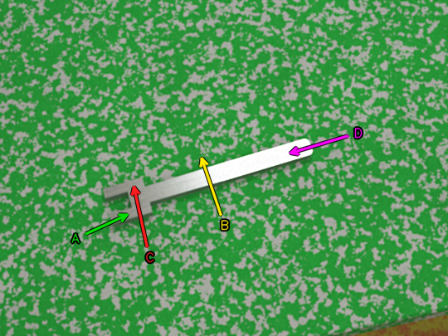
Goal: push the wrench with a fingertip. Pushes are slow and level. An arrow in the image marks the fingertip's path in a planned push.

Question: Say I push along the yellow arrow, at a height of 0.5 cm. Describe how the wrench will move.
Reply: It slides, and turns counterclockwise by about 15° (seen from above).
